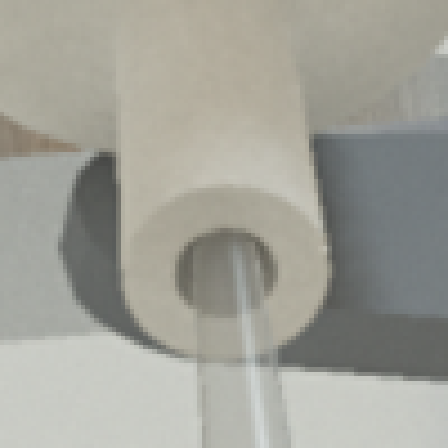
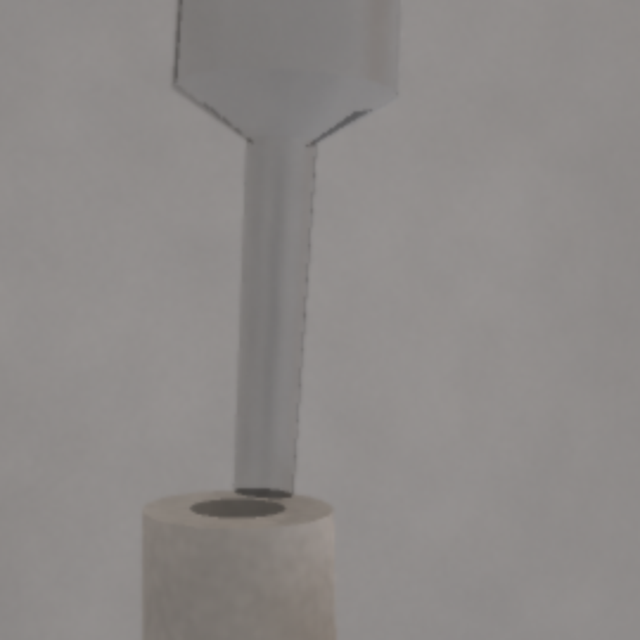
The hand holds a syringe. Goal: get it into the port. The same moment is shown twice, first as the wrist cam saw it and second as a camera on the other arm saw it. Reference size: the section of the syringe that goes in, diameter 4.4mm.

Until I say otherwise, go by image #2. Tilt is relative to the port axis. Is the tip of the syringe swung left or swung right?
It's swung left.

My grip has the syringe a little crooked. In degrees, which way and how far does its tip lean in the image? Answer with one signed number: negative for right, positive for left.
4°

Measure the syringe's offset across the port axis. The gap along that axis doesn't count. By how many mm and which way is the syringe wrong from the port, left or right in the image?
1.5 mm right

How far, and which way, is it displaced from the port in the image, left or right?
1.5 mm right

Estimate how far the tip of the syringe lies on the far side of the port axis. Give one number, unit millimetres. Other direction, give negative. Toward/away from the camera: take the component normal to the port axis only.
0.6

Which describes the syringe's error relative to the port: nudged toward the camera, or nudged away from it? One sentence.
It's nudged away from the camera.

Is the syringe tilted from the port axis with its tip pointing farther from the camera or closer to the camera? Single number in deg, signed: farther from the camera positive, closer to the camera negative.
-1
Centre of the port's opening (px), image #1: (225, 273)
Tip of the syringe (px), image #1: (224, 256)
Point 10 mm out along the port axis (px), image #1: (239, 414)
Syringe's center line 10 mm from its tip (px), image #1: (239, 384)
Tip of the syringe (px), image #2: (263, 493)
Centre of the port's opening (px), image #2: (237, 508)
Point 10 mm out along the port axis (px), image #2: (235, 332)
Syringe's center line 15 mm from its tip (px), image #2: (276, 236)
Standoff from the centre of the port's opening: 0.7 mm
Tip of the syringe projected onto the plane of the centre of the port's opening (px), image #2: (263, 506)
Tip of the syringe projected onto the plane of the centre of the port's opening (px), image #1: (223, 247)

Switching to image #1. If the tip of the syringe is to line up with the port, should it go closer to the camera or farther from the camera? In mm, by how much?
1.6 mm farther

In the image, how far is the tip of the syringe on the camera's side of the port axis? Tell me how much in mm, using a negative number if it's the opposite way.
1.6
